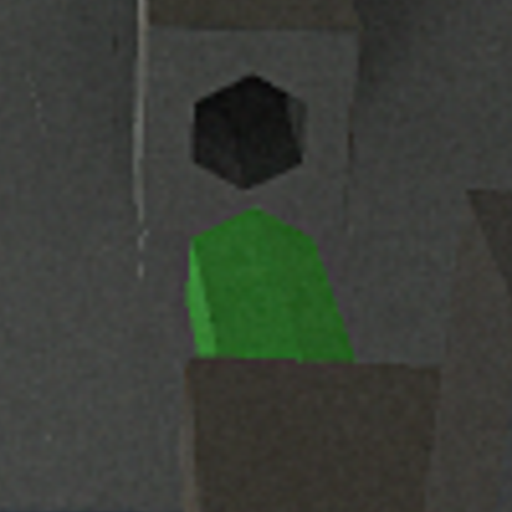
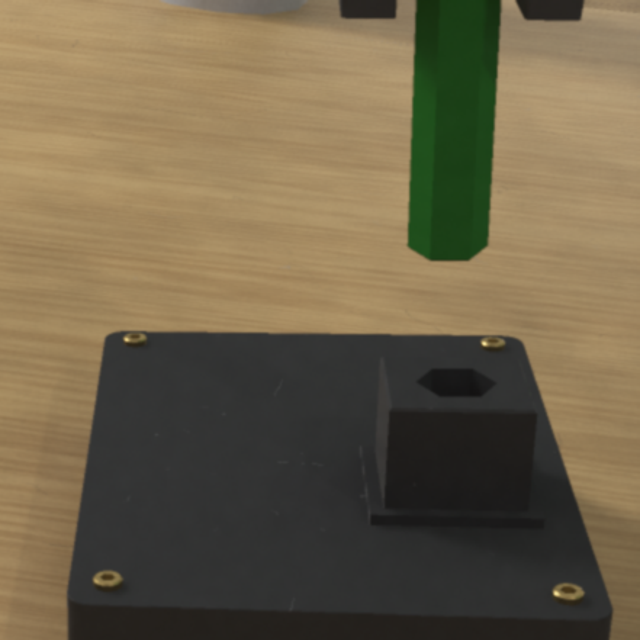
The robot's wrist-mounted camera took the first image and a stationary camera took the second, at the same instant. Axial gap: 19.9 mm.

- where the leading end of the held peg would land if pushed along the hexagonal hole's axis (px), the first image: [227, 156]

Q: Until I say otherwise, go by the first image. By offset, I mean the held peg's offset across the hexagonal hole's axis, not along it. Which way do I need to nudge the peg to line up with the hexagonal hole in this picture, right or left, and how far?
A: Right, 2.3 mm

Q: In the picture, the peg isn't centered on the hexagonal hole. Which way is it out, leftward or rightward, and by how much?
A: Leftward, 2.3 mm
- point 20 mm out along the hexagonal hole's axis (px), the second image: [465, 252]
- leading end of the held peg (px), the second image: [447, 248]
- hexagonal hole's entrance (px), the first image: [248, 132]
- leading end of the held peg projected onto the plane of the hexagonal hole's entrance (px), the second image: [438, 377]
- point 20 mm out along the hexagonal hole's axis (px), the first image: [273, 241]

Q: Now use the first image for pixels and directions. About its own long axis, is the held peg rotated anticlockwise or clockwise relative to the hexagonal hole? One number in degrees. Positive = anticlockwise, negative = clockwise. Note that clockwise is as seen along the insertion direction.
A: -1

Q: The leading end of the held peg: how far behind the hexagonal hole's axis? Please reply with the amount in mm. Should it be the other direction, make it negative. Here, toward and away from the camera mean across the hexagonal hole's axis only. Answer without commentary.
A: 1.8

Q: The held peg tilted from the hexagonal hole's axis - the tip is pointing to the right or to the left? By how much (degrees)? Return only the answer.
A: 2° left

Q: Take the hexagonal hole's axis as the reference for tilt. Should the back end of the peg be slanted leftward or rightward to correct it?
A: It should be slanted leftward.

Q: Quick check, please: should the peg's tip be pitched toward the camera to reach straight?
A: No

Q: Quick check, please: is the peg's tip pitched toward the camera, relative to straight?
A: Yes
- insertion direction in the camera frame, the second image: [0.04, 0.91, 0.42]
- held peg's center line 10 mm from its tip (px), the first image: [268, 336]
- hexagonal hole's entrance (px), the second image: [456, 382]
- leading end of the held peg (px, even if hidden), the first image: [249, 266]
